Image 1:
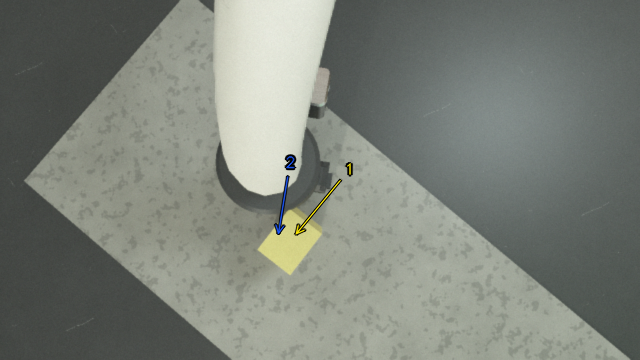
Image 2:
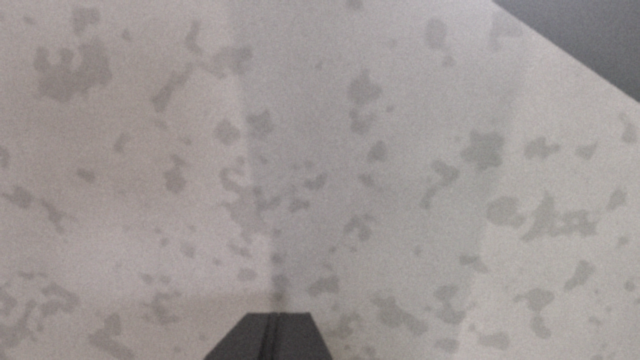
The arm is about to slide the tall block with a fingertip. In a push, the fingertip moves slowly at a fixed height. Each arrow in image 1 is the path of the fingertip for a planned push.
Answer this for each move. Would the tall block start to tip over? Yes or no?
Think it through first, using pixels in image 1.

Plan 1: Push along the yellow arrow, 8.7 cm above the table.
Center of mass: (293, 237)
Path: (340, 180) to (296, 233)
The push is 8.7 cm up, and the edge of the base is 2.1 cm past the center of mass.
Tipping takes table friction over about 0.2, and most tables have more.
Answer: Yes
